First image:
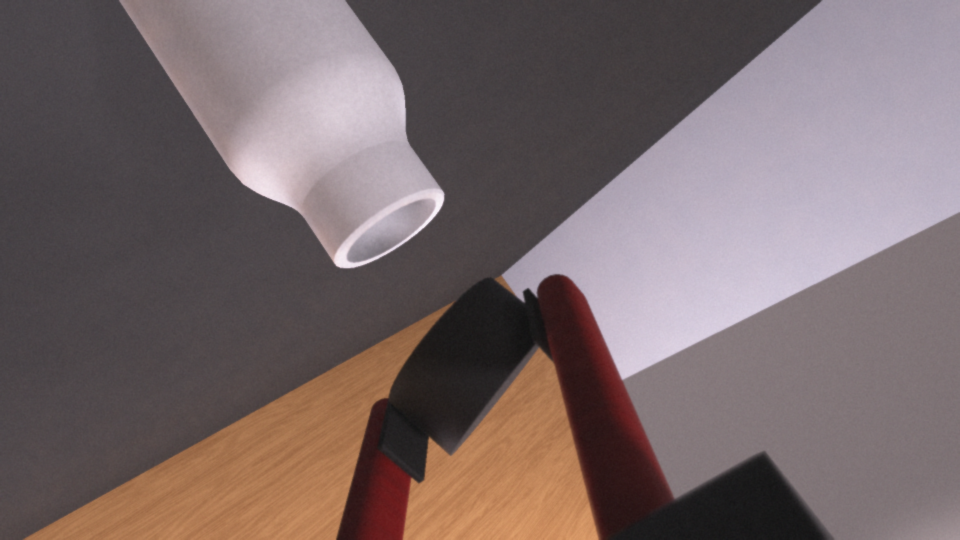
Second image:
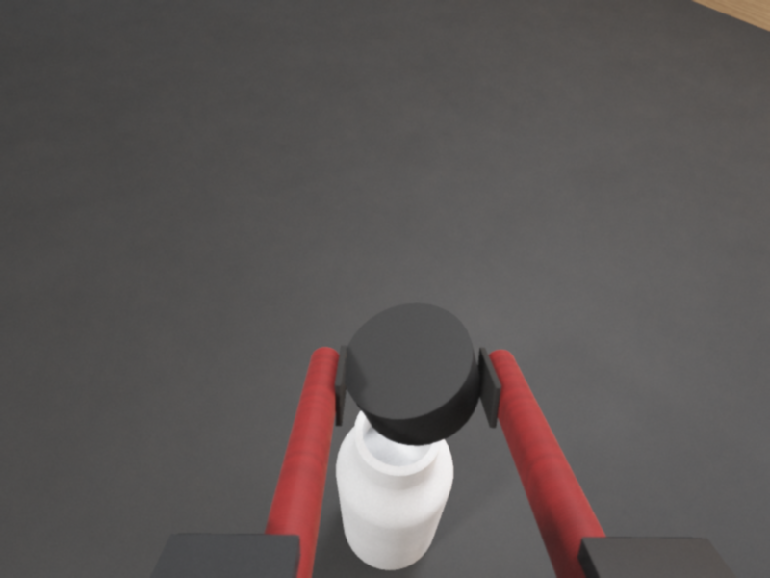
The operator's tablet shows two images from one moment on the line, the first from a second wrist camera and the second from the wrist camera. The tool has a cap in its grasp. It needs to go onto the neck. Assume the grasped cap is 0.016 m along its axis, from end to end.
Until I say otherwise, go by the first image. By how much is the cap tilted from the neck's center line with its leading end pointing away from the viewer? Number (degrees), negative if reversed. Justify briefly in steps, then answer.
If it were straight, the cap would be seen about 86° from end-on
It's seen about 79° from end-on
Its back end leans 86 - 79 = 7° toward the viewer, so its leading end points away from the viewer
=> 7
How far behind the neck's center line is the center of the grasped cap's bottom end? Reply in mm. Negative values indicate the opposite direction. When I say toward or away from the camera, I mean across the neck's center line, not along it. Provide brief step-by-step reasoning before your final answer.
The first image: leading end at (442, 339), neck at (392, 231)
The second image: leading end at (419, 387), neck at (398, 430)
Let g be the gap along the axis, d the offset away from the first image's camera, and s the offset to the right in the first image
s ≈ -4.0 mm
In the first image it looks 23.6 mm out along the axis: 0.96 g + 0.28 d + 0.01 s = 23.6
In the second image it looks 11.5 mm out along the axis: 0.42 g + 0.88 d + 0.23 s = 11.5
Solving: g = 23.8 mm, d = 2.7 mm
=> 2.7
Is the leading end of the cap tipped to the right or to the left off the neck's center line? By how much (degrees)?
16° left
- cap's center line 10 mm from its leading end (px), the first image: (480, 370)
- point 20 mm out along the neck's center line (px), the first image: (447, 311)
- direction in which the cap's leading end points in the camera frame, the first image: [-0.77, -0.60, 0.21]
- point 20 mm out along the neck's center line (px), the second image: (401, 398)
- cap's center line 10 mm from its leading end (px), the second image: (411, 368)
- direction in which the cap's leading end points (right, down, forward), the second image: [0.27, 0.63, 0.73]
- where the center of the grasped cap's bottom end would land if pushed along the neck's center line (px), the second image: (413, 427)
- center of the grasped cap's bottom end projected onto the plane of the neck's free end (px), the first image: (378, 245)
